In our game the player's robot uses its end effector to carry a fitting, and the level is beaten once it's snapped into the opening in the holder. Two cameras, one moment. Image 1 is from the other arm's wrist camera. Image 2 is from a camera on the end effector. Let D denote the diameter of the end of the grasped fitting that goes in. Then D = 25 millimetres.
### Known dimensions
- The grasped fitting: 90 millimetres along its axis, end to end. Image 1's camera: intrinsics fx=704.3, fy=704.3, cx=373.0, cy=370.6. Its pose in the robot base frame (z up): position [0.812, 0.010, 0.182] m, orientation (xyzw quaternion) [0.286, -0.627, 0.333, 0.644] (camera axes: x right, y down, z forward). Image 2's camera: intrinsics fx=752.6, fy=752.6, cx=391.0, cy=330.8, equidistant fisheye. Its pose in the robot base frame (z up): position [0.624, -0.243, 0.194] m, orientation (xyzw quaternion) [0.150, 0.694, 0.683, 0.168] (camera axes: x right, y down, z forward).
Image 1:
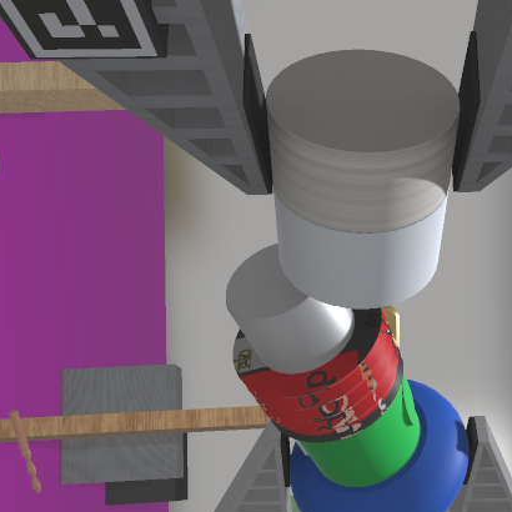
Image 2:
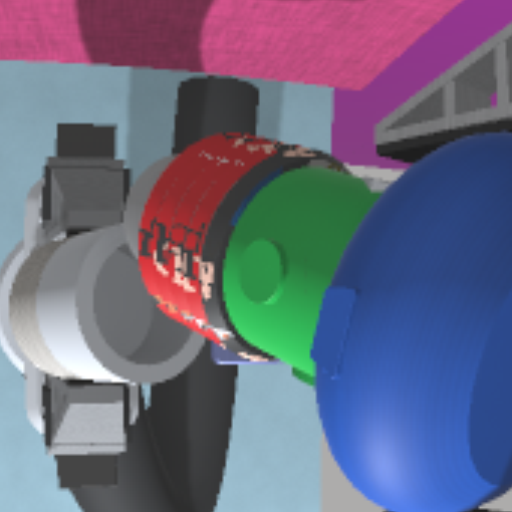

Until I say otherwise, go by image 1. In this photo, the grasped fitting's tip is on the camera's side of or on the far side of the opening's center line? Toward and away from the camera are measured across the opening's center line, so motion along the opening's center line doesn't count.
Camera's side

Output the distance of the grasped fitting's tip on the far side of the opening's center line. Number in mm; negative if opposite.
-1.8
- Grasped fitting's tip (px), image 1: [274, 278]
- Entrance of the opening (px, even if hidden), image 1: [358, 251]
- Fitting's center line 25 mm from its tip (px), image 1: [314, 348]
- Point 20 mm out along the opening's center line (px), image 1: [356, 315]
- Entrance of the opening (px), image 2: [147, 301]
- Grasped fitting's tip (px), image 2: [172, 212]
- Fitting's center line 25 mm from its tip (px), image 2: [244, 239]
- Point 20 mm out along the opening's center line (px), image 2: [203, 297]
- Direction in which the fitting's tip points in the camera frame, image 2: [-0.74, -0.32, 0.59]
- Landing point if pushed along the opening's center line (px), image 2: [157, 215]
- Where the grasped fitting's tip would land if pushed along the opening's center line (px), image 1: [272, 259]

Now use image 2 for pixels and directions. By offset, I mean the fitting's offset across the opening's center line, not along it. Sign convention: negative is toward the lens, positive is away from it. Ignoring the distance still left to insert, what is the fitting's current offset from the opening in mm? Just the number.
5.9

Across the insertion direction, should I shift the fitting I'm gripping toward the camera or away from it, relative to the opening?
I should shift it toward the camera.
